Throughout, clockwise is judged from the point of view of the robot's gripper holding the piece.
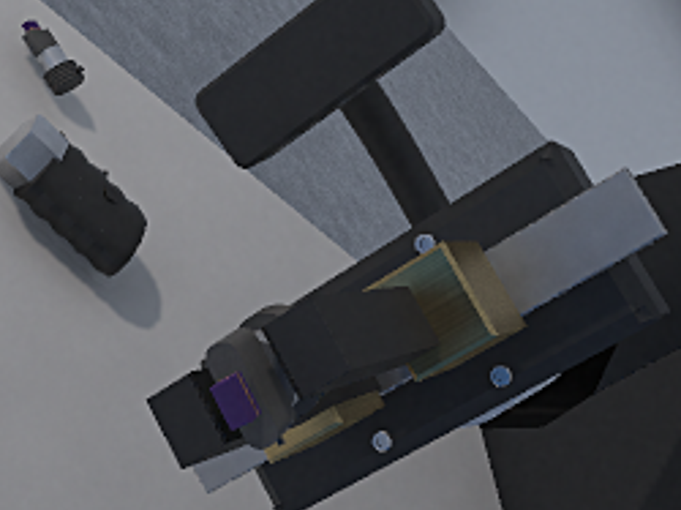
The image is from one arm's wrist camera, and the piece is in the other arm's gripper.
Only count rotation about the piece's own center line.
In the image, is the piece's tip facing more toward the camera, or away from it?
Toward

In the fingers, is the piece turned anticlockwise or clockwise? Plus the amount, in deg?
Anticlockwise, 6°
